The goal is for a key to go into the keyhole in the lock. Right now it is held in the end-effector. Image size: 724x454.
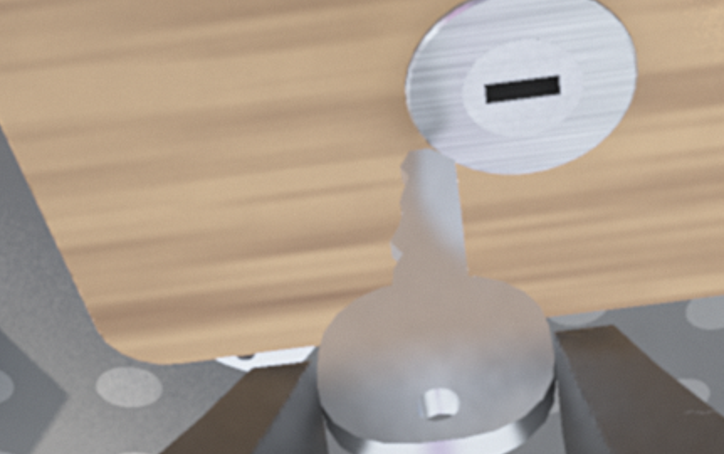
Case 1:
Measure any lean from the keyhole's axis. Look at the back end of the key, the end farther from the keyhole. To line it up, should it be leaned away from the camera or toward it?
Away
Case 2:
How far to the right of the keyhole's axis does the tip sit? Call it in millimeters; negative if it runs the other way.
-13
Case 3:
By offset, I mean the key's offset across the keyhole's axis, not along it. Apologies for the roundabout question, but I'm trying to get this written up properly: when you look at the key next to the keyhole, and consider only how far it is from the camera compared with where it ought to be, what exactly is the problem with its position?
It's too far from the camera
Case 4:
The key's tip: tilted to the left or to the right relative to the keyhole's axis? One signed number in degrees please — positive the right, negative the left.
0
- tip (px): [420, 157]
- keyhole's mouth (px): [522, 89]
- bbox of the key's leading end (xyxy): [409, 148, 431, 166]
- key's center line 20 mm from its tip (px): [428, 262]
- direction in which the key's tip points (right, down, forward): [-0.05, -0.61, 0.79]
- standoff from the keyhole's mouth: 2 mm
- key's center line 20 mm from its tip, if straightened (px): [432, 280]
